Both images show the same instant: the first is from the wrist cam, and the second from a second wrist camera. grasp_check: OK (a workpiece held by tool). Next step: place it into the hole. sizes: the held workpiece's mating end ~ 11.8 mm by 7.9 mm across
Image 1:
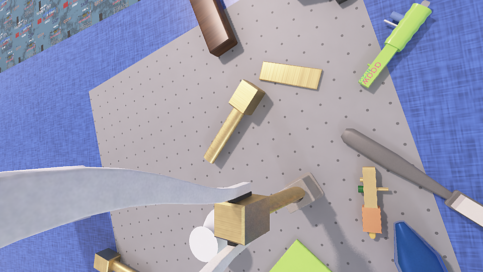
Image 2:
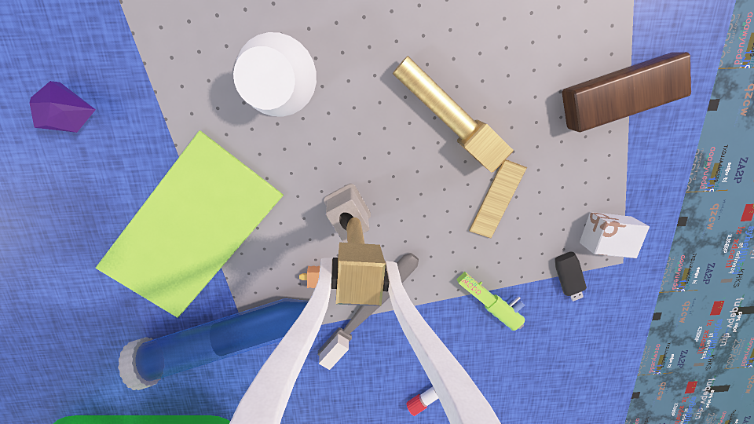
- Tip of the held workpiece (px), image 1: (296, 192)
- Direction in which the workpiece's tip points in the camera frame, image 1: [0.57, 0.01, 0.82]
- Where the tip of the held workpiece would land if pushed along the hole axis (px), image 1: (298, 191)
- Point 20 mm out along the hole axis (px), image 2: (348, 237)
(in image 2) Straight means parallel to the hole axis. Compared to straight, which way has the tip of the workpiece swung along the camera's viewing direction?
Away from the camera
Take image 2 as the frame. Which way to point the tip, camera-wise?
Toward the camera.
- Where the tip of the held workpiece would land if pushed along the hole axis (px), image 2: (354, 225)
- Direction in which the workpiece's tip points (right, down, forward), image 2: [-0.08, -0.23, 0.97]
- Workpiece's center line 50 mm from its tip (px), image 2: (357, 259)
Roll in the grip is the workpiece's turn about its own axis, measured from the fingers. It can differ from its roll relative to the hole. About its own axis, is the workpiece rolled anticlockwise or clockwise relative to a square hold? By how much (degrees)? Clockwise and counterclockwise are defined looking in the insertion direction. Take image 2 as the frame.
0°
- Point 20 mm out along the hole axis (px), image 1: (287, 202)
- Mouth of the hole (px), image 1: (295, 196)
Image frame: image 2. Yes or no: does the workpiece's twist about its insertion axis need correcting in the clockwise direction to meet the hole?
No
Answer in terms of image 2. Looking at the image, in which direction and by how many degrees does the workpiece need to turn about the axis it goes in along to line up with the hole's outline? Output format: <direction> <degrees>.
counterclockwise 34
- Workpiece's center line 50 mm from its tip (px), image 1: (259, 208)
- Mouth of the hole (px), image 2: (347, 222)
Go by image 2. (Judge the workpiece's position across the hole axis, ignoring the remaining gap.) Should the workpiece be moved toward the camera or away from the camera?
toward the camera
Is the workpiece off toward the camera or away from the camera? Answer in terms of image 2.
away from the camera
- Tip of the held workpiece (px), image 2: (354, 227)
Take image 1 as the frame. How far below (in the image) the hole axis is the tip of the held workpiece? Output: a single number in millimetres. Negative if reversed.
-4
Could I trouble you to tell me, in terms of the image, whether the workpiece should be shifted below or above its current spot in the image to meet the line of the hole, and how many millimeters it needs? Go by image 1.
Below, 4 mm
